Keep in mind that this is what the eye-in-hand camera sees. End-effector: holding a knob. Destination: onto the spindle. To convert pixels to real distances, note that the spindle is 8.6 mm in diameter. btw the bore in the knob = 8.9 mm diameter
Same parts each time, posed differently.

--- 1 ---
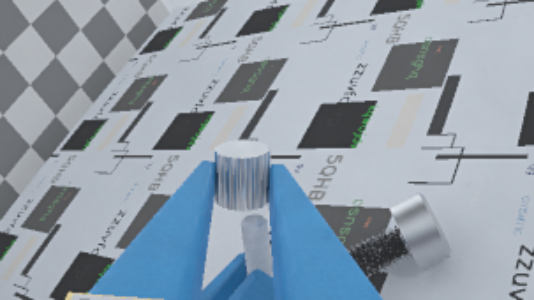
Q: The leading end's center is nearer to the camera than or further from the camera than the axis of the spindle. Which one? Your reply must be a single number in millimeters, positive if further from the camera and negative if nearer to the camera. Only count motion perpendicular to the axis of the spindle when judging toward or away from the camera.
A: 2
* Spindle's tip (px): x=253, y=218

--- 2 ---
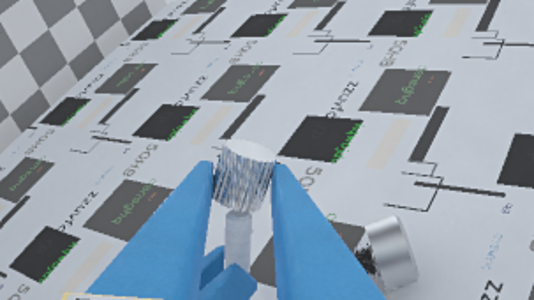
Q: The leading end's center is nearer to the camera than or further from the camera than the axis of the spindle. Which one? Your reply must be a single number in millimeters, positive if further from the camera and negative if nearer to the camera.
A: 1
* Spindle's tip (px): x=239, y=212

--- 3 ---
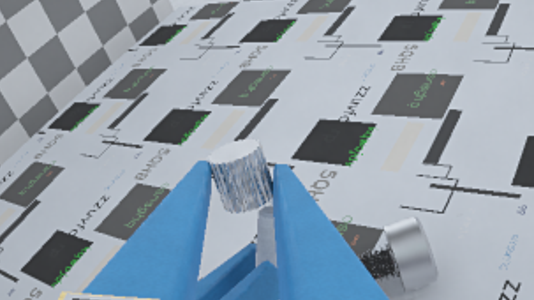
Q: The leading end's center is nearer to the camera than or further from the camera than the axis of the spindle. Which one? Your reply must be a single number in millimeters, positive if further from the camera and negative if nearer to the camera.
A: 0
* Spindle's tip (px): x=271, y=209

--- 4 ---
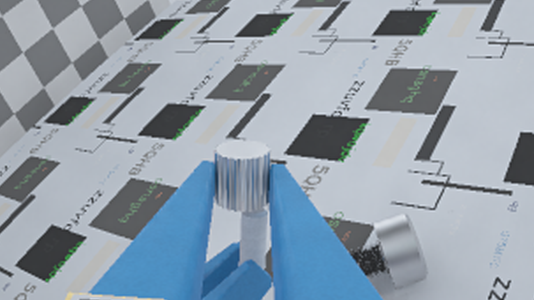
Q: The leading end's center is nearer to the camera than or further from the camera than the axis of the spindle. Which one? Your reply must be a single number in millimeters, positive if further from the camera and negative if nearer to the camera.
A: 0
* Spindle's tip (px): x=254, y=209
